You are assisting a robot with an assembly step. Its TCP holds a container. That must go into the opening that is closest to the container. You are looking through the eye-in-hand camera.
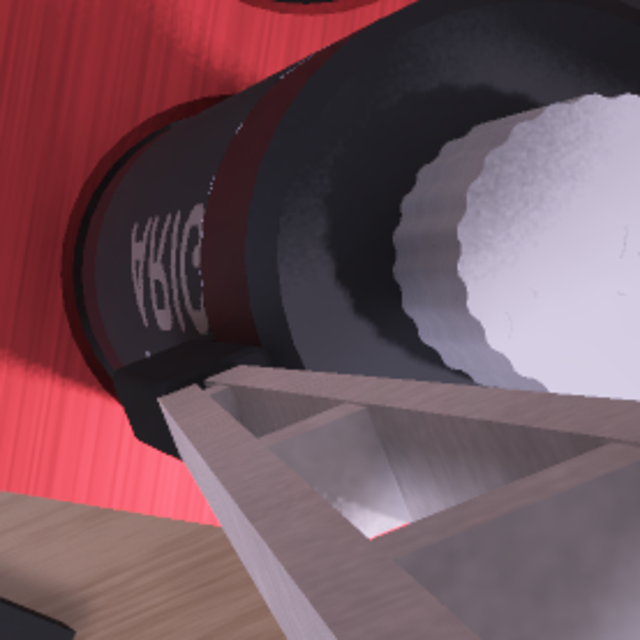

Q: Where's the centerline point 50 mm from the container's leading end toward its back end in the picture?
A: [374, 264]
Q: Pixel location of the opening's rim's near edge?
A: [75, 283]
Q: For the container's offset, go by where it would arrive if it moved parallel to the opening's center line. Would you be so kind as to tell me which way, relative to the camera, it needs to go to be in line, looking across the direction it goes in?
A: Away from the camera
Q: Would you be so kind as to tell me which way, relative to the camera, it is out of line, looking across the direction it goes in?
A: Toward the camera
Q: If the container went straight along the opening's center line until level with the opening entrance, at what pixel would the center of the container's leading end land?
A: [233, 274]
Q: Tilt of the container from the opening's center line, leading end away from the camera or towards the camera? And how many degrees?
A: 0°
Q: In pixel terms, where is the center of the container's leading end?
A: [240, 273]
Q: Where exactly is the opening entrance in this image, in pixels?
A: [239, 272]
